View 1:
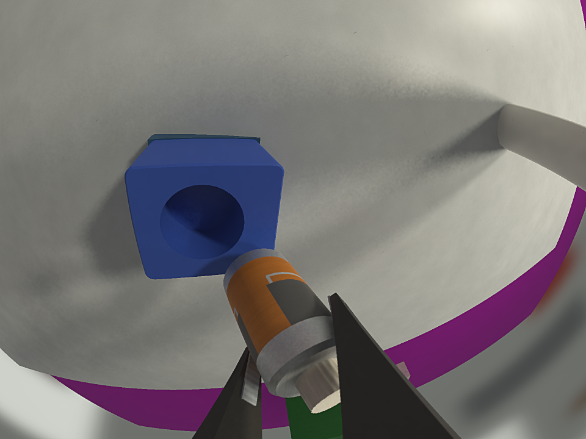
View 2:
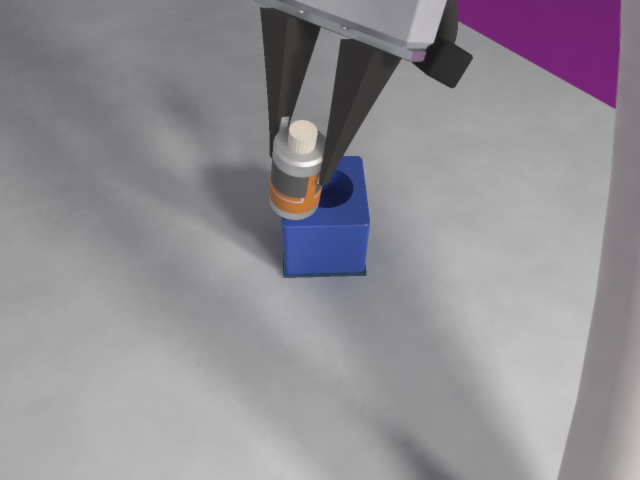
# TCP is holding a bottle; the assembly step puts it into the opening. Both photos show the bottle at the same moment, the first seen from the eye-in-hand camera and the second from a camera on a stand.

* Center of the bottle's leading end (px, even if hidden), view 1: (256, 276)
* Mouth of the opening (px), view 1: (202, 225)
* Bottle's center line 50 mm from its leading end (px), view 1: (300, 349)
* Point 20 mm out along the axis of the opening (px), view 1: (203, 249)
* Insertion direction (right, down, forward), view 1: [-0.34, -0.50, 0.80]
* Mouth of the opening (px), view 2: (326, 187)
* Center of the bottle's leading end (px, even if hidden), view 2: (293, 201)
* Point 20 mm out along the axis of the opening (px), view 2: (326, 169)
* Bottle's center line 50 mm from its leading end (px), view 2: (299, 156)
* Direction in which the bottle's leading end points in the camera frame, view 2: [-0.12, 0.55, 0.83]
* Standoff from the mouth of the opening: 0.013 m
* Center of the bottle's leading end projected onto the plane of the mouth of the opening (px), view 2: (294, 213)
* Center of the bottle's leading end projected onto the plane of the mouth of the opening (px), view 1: (250, 260)
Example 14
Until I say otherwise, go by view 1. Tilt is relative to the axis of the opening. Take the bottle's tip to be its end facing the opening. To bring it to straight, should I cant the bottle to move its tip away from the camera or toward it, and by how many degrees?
Tip toward the camera, 4.8°
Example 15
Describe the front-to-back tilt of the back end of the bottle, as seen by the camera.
Leaning toward the camera
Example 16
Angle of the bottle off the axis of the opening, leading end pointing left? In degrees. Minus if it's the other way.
6.7
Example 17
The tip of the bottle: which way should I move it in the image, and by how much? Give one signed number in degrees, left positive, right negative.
-6.7°
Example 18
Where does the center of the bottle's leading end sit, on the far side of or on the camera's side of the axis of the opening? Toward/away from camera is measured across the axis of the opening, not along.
Far side
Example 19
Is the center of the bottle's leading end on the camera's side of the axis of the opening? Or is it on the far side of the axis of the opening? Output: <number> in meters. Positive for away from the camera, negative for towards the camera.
0.029
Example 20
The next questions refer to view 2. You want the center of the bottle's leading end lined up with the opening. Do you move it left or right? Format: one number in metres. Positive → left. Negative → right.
-0.024
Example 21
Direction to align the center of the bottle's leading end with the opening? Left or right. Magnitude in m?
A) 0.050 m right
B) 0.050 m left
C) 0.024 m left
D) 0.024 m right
D
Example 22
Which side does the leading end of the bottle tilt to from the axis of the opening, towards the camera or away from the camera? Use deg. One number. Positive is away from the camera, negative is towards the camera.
5.6
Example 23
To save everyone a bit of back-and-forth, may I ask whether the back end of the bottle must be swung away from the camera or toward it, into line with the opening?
Away
